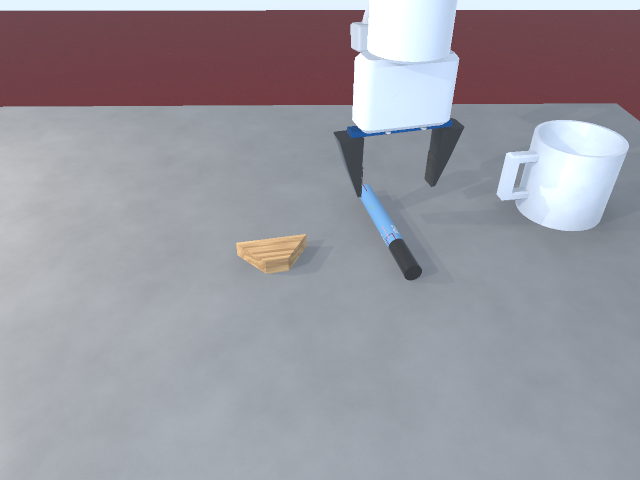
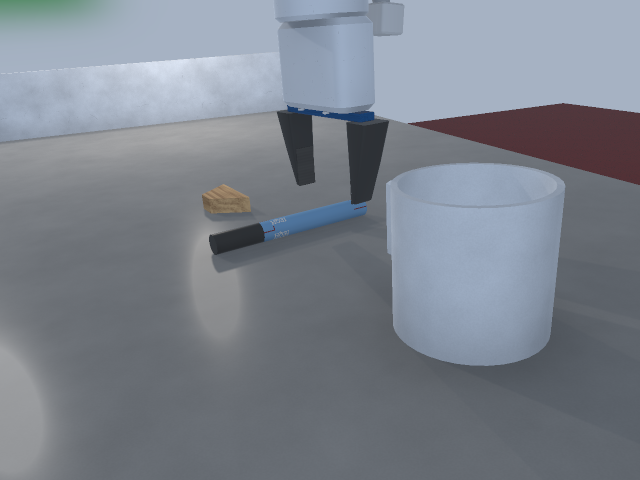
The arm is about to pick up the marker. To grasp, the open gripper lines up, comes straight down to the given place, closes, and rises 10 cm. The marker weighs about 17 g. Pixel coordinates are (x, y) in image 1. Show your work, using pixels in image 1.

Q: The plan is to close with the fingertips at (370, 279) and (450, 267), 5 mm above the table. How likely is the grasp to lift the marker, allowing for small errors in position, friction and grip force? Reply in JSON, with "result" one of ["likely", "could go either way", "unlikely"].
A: Way in: clear.
The fingers overlap it by 11 mm from their tips.
Width at the pads: 15 mm
Once gripped, the pads press on it head-on.
Weight: about 17 g
Center of mass: (386, 227), 65 mm horizontally from the middle of where it's gripped
The pads can hold that.
Answer: {"result": "likely"}
